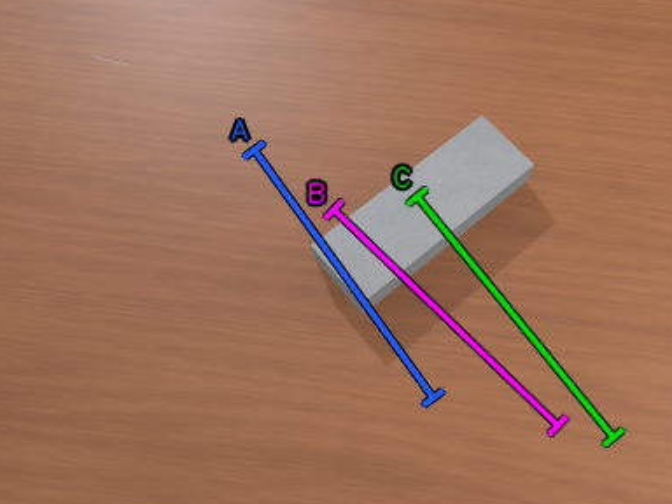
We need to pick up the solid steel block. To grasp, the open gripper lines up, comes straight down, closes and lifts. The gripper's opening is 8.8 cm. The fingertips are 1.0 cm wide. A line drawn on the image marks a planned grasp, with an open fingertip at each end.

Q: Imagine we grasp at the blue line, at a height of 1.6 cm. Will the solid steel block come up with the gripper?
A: No.
